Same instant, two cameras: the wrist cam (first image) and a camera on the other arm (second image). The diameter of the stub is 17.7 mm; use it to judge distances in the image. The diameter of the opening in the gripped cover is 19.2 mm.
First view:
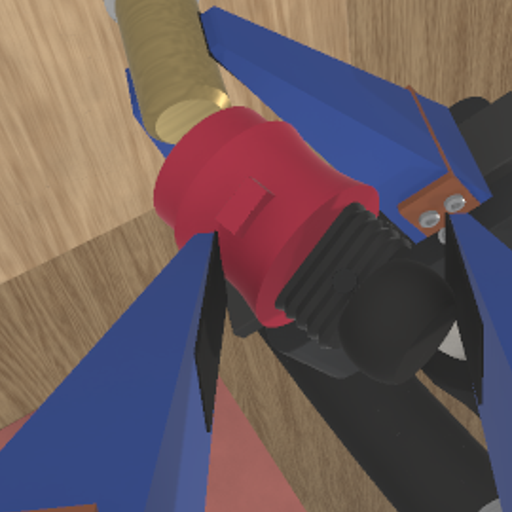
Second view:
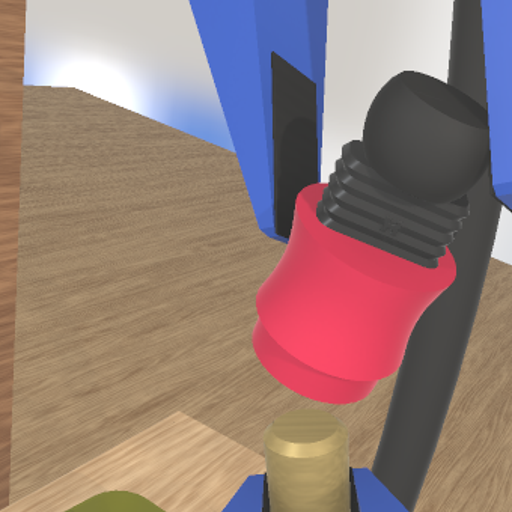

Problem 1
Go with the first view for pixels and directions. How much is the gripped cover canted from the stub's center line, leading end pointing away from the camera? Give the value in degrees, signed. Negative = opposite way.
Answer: 0

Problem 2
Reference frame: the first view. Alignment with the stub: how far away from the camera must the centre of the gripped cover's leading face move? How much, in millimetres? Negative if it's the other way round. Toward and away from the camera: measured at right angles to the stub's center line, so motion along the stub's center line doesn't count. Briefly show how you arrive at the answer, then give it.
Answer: The first view: leading end at (209, 165), stub at (190, 122)
The second view: leading end at (315, 356), stub at (305, 425)
Let g be the gap along the axis, d the offset away from the first view's camera, and s the offset to the right in the first view
s ≈ 1.2 mm
In the first view it looks 8.7 mm out along the axis: 0.77 g + 0.64 d = 8.7
In the second view it looks 13.7 mm out along the axis: 0.85 g - 0.46 d - 0.25 s = 13.7
Solving: g = 14.4 mm, d = -3.8 mm
Final answer: 3.8

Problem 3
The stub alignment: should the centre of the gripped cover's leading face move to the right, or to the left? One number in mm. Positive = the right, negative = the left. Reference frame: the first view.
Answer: -1.2

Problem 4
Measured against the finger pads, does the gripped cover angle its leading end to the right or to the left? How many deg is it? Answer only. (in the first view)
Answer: Left, 42 deg

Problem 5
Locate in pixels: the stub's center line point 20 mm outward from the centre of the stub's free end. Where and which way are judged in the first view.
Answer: (213, 201)

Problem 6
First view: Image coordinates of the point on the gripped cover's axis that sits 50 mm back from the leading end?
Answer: (408, 328)

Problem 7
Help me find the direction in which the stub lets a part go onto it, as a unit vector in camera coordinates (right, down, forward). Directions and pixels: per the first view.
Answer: [-0.36, -0.76, 0.55]

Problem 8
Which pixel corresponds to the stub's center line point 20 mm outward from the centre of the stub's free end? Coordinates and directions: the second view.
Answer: (299, 337)

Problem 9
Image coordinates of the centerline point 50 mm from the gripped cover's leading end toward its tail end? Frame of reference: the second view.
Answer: (435, 125)

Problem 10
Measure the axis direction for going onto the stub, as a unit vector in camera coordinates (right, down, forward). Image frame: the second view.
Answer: [0.02, 0.87, 0.50]

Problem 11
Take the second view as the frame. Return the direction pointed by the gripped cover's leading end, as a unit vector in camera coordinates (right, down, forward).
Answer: [-0.40, 0.68, 0.62]

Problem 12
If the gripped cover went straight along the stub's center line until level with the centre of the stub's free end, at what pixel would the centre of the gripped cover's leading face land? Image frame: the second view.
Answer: (318, 417)

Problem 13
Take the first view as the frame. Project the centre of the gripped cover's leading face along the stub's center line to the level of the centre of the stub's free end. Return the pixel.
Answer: (193, 109)
